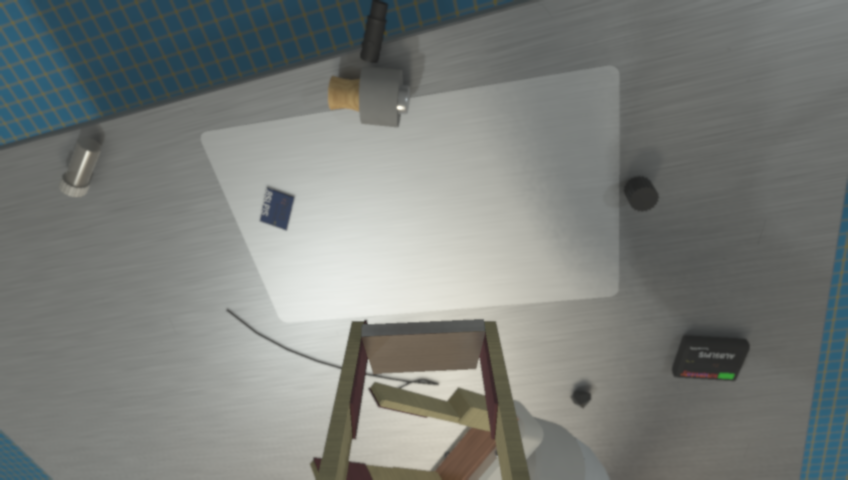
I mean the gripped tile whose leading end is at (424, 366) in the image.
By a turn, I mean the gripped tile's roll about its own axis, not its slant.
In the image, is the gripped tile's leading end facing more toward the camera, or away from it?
away
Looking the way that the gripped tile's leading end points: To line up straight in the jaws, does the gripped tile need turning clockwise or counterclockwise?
clockwise
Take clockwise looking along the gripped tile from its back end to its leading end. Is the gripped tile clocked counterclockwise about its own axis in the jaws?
yes
